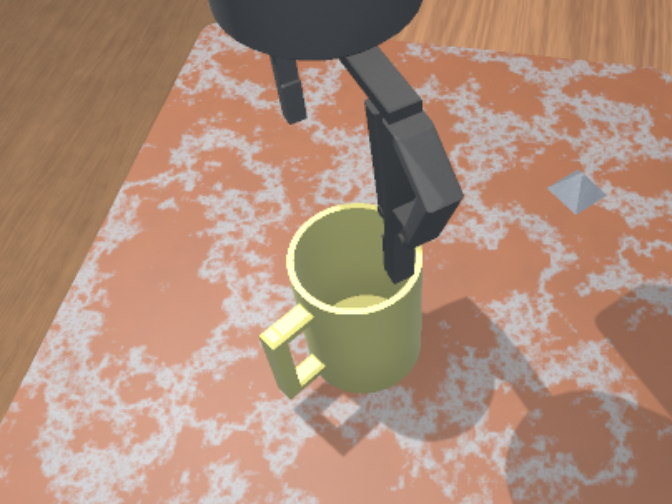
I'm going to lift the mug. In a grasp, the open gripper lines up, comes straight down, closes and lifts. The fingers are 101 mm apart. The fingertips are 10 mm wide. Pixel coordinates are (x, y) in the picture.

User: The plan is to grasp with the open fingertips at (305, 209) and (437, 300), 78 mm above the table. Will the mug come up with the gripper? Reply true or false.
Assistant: true
